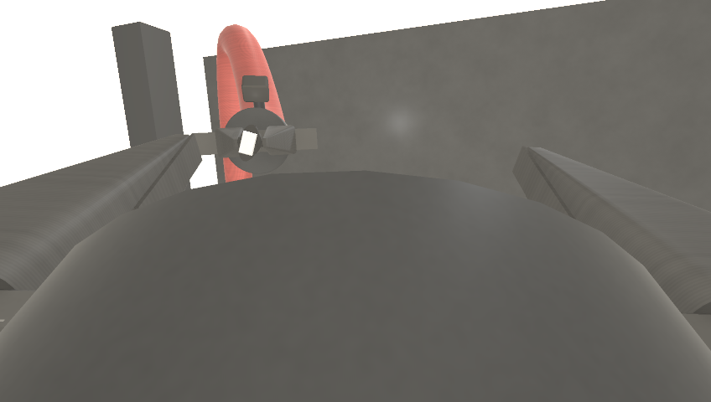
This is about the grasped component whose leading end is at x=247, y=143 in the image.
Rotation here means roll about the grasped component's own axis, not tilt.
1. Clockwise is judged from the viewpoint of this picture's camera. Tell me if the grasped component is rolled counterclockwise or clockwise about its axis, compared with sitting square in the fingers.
clockwise

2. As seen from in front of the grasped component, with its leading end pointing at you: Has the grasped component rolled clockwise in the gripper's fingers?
yes

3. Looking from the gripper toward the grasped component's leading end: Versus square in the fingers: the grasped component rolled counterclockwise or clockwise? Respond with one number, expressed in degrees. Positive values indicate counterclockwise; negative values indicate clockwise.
18
